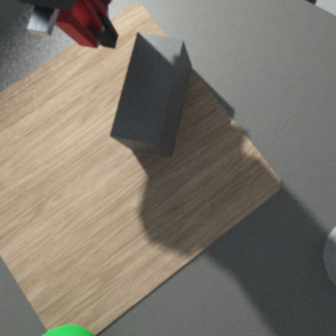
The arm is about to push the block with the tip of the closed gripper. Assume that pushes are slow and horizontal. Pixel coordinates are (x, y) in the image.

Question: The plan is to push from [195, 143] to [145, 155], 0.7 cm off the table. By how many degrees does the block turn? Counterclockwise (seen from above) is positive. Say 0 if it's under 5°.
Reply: -33
